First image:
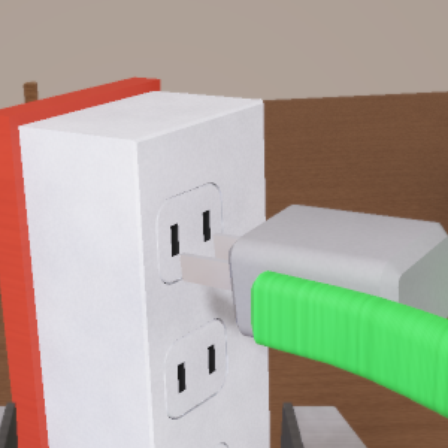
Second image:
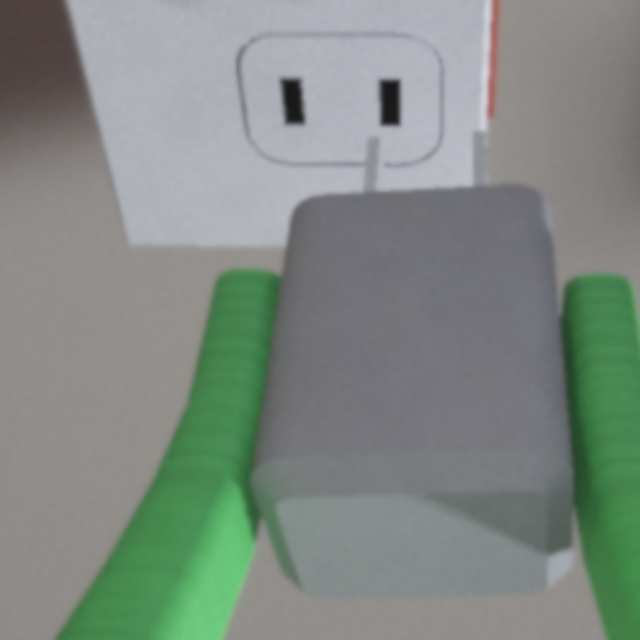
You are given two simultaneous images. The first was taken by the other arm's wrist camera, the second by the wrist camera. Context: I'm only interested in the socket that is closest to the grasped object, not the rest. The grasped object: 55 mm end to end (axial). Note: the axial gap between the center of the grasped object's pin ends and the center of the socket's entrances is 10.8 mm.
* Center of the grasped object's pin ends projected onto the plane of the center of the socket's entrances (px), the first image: (161, 248)
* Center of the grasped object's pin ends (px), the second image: (428, 151)
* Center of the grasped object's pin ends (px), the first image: (198, 256)
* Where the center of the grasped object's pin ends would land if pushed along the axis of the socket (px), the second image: (430, 99)
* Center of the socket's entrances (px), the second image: (341, 102)
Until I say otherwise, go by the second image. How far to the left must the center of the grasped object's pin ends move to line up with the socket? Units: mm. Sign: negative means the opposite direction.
11.5
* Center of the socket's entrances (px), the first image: (191, 232)
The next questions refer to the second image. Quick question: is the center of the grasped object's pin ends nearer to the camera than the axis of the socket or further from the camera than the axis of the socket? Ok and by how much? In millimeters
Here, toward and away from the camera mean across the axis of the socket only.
1.6 mm nearer
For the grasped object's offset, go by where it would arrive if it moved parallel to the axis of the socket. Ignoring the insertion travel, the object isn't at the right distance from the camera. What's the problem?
It's too close to the camera.
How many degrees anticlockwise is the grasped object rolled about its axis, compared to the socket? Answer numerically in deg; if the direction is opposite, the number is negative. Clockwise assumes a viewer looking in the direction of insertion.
5
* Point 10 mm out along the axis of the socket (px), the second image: (335, 150)
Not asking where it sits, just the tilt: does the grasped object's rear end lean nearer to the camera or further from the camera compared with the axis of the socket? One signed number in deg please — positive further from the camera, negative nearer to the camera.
1
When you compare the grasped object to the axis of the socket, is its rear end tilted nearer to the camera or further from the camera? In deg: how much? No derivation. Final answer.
1° further
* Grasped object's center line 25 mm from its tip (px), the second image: (424, 301)
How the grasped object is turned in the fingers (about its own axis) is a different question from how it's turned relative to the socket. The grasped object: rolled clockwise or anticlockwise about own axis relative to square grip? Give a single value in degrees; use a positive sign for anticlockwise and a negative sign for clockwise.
5
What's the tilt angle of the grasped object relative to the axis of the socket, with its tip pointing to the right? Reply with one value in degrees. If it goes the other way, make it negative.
0
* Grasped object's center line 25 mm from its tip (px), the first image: (293, 272)
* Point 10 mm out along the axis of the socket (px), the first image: (225, 239)
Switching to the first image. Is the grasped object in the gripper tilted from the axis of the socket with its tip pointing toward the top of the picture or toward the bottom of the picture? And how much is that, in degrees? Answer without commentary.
1° down
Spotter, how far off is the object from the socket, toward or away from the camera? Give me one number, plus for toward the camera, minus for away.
+10.5 mm
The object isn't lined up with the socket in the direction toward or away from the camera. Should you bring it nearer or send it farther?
Farther
